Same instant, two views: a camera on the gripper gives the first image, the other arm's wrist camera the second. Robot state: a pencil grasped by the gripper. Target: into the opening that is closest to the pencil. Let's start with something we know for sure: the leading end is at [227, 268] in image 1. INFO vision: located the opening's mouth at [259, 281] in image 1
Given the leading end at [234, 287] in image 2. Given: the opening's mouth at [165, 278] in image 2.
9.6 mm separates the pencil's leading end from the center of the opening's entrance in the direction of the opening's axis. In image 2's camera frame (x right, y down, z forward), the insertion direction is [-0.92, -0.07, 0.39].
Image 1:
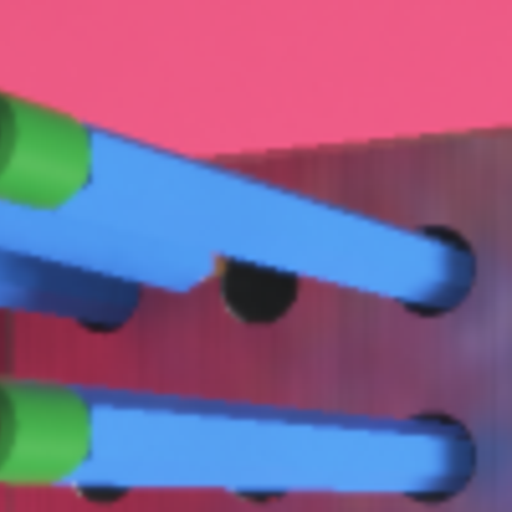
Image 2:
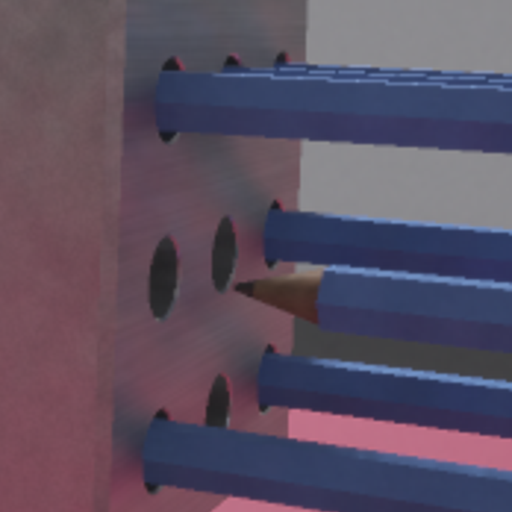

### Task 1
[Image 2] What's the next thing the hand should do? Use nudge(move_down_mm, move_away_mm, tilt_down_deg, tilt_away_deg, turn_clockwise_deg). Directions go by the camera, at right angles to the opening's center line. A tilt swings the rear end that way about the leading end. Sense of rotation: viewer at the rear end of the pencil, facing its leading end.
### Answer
nudge(-0.2, 0.7, 0, 1, 0)
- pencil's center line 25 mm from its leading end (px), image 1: [131, 242]
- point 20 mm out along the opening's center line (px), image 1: [189, 265]
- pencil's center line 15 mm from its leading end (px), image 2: [351, 300]
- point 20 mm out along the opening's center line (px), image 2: [317, 294]
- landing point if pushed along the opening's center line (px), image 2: [163, 279]
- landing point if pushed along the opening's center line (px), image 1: [259, 276]
